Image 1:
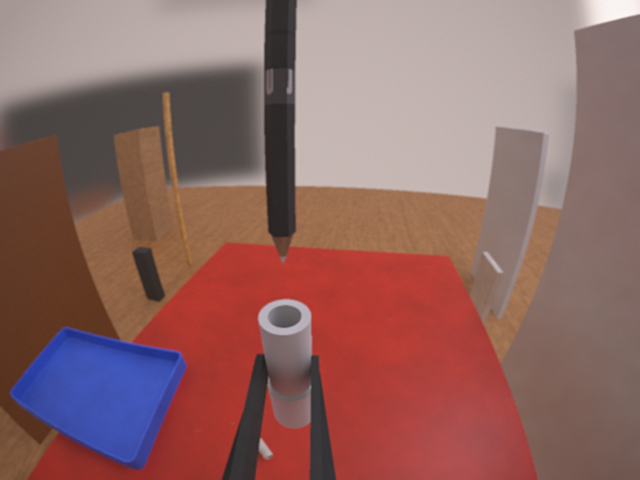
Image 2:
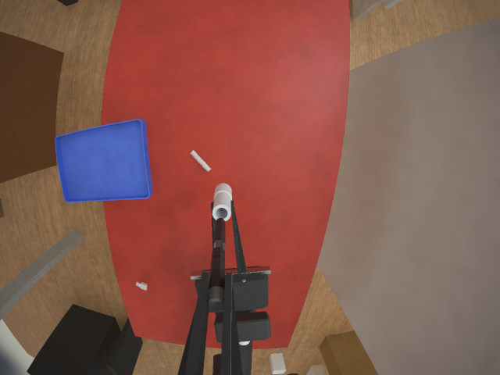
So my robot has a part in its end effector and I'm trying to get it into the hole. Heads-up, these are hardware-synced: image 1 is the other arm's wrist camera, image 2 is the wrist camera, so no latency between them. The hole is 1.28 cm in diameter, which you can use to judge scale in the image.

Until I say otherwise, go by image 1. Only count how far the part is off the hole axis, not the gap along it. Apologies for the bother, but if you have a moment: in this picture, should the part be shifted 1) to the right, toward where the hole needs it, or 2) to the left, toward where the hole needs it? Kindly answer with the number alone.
2
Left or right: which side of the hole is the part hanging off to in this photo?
right
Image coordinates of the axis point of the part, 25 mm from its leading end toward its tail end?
(280, 191)
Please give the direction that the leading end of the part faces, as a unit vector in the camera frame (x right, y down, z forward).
[-0.01, 0.90, 0.44]
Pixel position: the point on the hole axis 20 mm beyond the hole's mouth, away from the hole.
(281, 271)
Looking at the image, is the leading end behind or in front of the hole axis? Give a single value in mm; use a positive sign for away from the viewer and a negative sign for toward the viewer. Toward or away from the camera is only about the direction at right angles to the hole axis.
5.0
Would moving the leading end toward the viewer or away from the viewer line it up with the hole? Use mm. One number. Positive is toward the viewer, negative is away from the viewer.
5.0
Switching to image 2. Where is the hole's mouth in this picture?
(221, 213)
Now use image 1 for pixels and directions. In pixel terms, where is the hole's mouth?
(284, 316)
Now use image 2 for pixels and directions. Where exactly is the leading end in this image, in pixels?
(220, 217)
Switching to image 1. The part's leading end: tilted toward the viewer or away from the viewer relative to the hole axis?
Toward
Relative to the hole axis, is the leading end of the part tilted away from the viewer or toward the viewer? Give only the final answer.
Toward
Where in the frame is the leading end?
(283, 262)
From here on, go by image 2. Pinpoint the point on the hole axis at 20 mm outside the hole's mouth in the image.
(221, 221)
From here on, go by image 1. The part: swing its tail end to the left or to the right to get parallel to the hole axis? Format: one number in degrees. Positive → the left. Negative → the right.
0.9
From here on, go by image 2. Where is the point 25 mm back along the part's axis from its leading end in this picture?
(220, 228)
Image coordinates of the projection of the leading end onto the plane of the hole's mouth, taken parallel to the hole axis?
(221, 208)
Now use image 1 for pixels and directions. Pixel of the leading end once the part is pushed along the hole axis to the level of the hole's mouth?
(286, 307)
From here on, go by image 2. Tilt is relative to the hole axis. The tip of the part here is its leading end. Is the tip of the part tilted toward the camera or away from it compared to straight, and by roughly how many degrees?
Away from the camera, 2.1°
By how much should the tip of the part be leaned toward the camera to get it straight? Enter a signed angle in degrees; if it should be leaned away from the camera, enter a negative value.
2.1°
